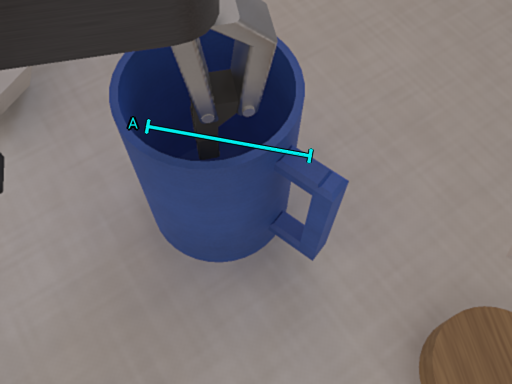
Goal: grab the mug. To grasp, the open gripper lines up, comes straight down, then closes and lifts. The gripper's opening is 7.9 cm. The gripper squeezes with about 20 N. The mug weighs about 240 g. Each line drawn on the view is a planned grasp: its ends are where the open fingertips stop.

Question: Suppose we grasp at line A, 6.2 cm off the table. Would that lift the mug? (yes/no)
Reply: no
